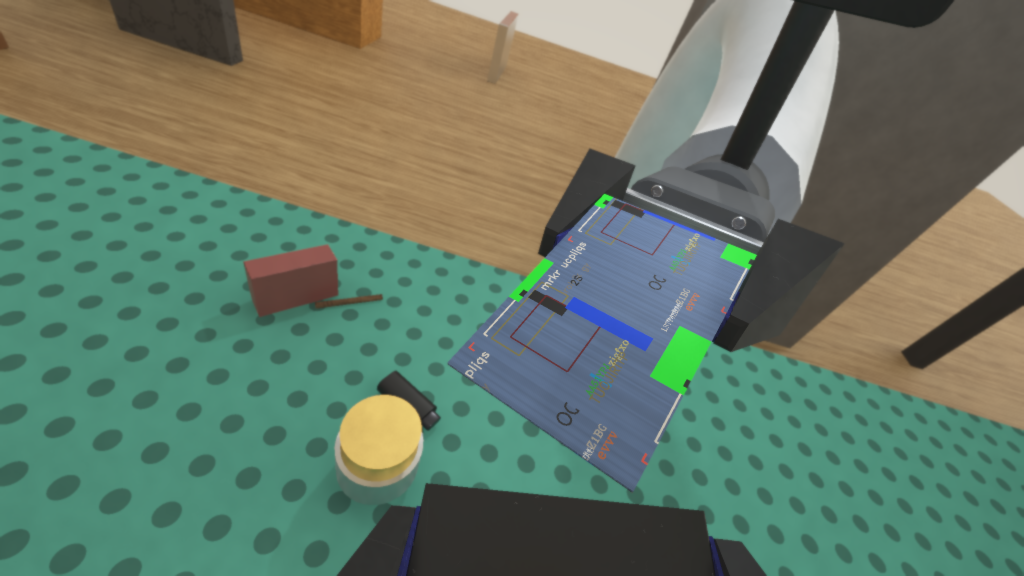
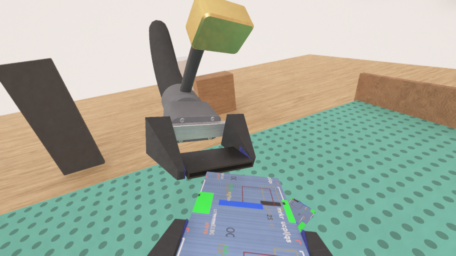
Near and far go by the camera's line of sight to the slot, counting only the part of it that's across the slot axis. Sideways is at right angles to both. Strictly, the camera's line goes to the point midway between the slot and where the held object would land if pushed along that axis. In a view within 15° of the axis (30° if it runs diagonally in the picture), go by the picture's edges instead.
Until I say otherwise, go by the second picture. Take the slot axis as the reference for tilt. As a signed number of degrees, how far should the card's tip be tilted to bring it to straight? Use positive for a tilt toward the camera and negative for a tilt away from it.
+23.6°

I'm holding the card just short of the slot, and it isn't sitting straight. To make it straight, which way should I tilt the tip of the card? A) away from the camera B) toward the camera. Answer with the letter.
B

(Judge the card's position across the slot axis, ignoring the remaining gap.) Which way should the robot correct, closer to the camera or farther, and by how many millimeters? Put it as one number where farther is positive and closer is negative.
-4.3 mm

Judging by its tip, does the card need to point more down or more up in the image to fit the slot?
down

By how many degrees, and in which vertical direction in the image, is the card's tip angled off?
20.9° up

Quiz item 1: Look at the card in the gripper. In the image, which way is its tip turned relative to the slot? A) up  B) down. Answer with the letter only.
A

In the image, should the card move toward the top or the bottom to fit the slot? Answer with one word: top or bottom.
bottom

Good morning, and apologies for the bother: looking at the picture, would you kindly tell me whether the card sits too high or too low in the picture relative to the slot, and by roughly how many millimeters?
Too high, by 6.7 mm
